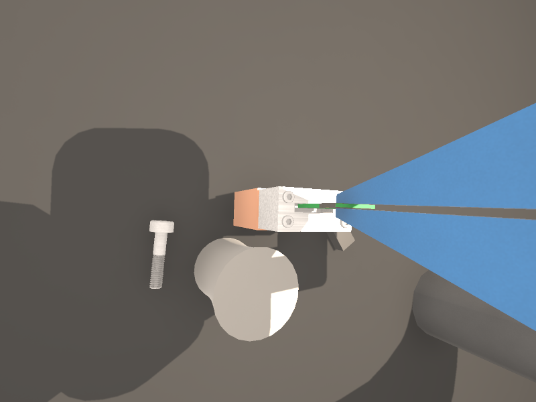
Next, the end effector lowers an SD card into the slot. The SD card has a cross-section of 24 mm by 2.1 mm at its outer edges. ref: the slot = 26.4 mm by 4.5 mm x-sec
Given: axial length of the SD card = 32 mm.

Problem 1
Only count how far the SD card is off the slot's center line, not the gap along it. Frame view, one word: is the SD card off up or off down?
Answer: up
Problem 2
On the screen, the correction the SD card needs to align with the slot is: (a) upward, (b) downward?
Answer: (b) downward
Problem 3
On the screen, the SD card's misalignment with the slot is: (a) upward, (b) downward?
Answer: (a) upward
